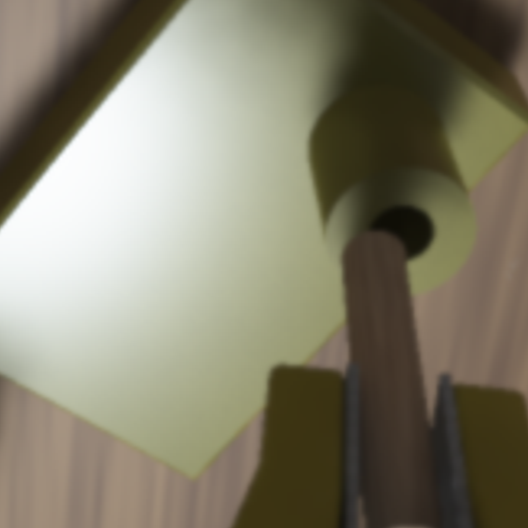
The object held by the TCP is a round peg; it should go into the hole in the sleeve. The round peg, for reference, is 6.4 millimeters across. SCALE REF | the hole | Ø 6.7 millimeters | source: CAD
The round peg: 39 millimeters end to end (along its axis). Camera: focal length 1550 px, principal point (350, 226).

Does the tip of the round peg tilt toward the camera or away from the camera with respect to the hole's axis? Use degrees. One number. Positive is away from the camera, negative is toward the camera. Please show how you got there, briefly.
Tip at (373, 257)
30 mm back along its center line: (397, 472)
If it were straight, that would be at (422, 452)
The difference has a component of 13.9 px away from the camera
At about 9.26 px/mm, that's 13.9 / 9.26 = 1.5 mm
Its rear end leans asin(1.5 / 30) = 3° that way, so its tip points toward the camera
Answer: -3
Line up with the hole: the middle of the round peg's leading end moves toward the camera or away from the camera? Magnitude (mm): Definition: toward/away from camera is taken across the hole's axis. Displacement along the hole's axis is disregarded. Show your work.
Tip at (373, 257), hole at (401, 234)
Gap along the axis ≈ 0.5 mm
Pushed straight in, it lands at (372, 255)
Its miss has a component of 12.7 px away from the camera
Scale that way ≈ 8.5 px/mm
Offset = 12.7 / 8.5 = 1.5 mm
Answer: 1.5 mm toward
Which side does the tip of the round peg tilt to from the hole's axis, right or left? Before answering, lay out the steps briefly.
Tip at (373, 257)
30 mm back along its center line: (397, 472)
If it were straight, that would be at (422, 452)
The difference has a component of 29.7 px left
At about 12.13 px/mm, that's 29.7 / 12.13 = 2.4 mm
Its rear end leans asin(2.4 / 30) = 5° that way, so its tip points right
Answer: Right
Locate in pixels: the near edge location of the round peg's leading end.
(366, 232)
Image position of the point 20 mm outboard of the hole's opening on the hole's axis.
(436, 353)
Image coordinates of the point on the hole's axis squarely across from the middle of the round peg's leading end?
(402, 236)
